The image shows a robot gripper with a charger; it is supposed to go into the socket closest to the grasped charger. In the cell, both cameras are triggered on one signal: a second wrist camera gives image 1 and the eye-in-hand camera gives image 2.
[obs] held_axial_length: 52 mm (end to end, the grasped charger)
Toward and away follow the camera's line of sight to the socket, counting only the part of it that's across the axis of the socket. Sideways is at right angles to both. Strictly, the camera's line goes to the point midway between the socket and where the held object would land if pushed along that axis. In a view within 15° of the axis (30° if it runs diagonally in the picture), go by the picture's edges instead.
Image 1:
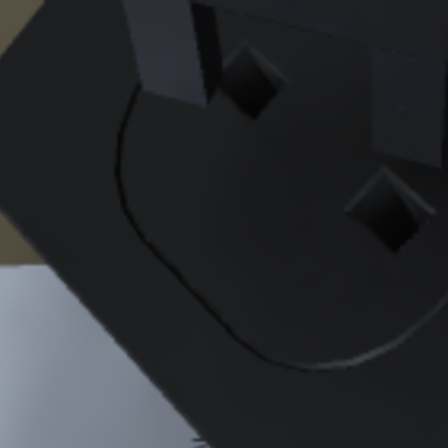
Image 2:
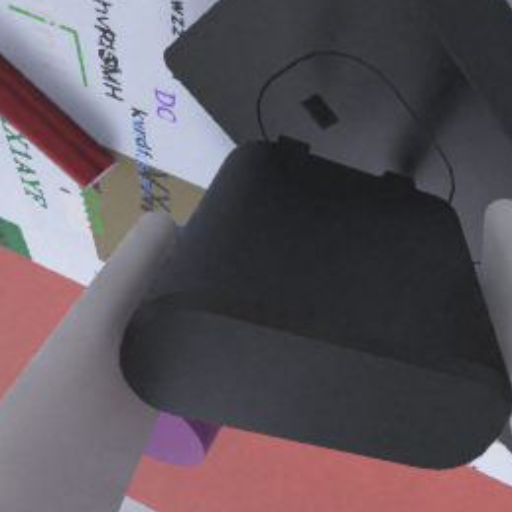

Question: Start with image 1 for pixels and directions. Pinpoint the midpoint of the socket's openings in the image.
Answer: (315, 143)
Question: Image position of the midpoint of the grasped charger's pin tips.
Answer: (297, 116)
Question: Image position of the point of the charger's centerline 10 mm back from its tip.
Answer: (288, 15)
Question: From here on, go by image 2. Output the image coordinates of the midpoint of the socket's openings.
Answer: (352, 152)
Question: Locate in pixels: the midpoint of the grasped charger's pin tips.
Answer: (345, 164)
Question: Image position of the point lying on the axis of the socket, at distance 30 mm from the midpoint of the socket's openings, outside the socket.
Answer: (281, 261)
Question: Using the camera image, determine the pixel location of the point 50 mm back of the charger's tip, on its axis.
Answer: (327, 385)
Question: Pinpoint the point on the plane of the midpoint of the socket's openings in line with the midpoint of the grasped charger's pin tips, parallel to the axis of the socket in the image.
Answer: (353, 152)
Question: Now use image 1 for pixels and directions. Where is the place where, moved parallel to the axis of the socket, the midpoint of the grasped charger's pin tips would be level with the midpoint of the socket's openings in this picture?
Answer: (316, 143)
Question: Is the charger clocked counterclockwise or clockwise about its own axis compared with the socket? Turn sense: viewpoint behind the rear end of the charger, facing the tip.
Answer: Counterclockwise
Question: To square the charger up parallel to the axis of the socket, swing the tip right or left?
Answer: Right
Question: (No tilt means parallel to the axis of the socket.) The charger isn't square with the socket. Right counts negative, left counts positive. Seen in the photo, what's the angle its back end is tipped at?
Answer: -24°
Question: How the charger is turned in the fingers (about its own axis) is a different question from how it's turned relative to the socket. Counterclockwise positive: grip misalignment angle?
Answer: -23°
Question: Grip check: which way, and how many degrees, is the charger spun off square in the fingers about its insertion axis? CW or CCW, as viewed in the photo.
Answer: CW 23°
